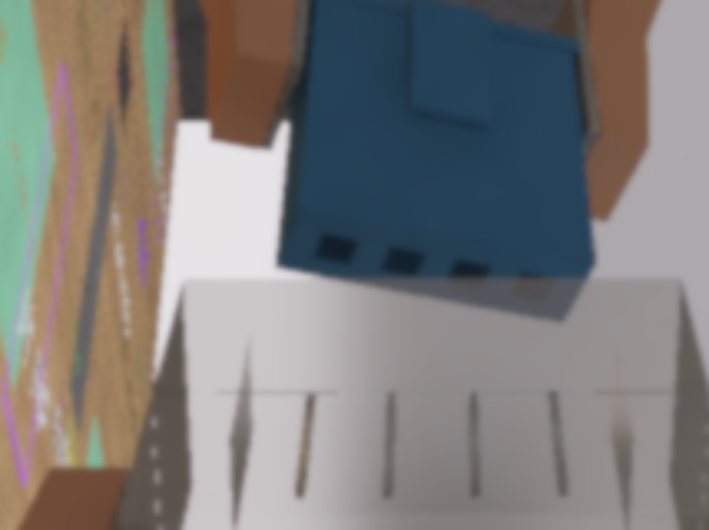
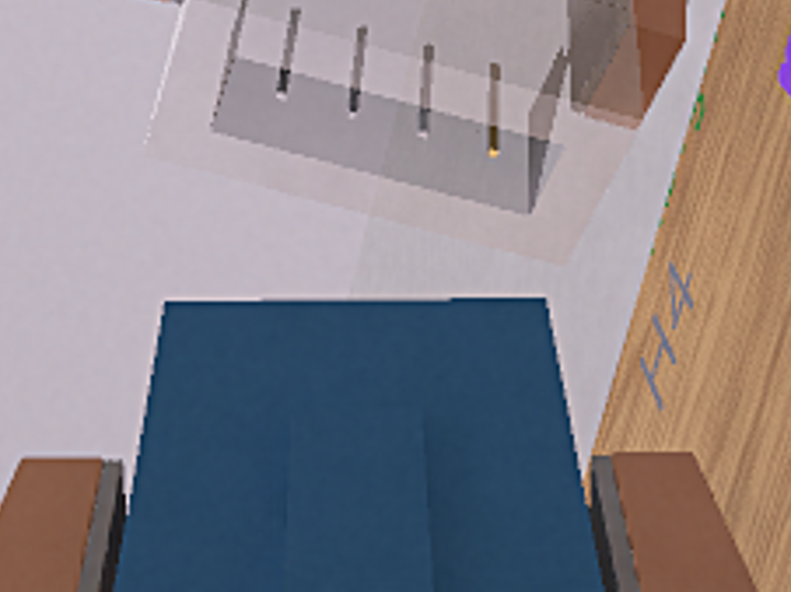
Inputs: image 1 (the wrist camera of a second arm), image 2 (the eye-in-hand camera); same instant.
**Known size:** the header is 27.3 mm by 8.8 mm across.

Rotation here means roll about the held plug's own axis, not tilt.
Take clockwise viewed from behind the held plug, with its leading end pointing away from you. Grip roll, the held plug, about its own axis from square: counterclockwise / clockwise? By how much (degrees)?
0.0 deg

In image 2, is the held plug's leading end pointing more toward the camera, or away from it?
Away
